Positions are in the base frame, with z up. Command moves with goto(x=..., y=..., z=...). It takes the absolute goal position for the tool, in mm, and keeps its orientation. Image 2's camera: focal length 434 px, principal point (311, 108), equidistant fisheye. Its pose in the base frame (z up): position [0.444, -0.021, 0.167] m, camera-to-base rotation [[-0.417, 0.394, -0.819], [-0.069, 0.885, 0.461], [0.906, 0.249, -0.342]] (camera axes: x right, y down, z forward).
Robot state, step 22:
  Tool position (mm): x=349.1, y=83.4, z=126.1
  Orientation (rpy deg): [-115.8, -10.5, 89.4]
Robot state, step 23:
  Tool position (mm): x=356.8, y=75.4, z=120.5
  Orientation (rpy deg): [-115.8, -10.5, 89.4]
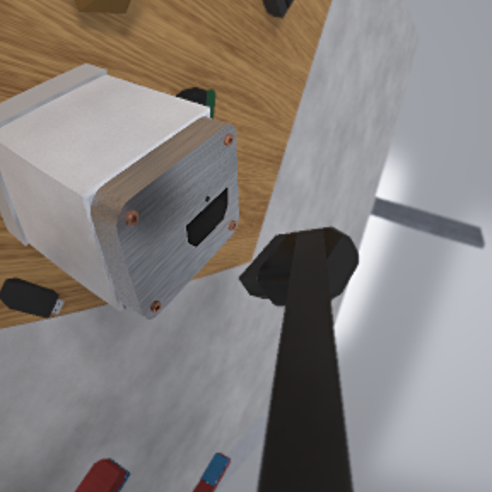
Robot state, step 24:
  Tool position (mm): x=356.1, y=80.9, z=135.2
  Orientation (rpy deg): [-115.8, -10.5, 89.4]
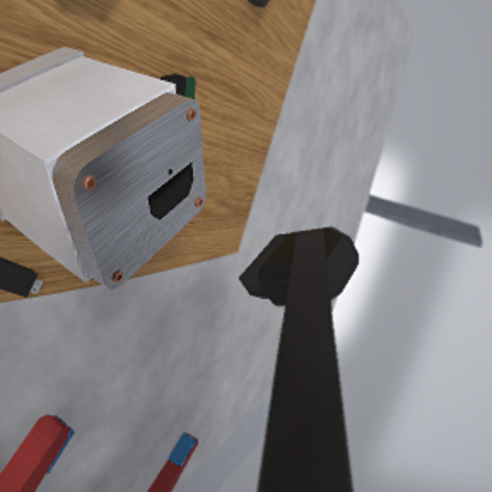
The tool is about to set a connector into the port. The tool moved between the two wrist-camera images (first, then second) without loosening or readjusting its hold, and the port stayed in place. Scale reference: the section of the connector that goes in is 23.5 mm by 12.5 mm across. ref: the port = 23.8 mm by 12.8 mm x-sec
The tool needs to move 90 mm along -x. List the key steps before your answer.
Now at x=356.1, y=80.9, z=135.2
Move by x=-90.0, y=0.0, z=0.0
x: 356.1 - 90.0 = 266.1
y: 80.9 + 0.0 = 80.9
z: 135.2 + 0.0 = 135.2
Final answer: goto(x=266.1, y=80.9, z=135.2)
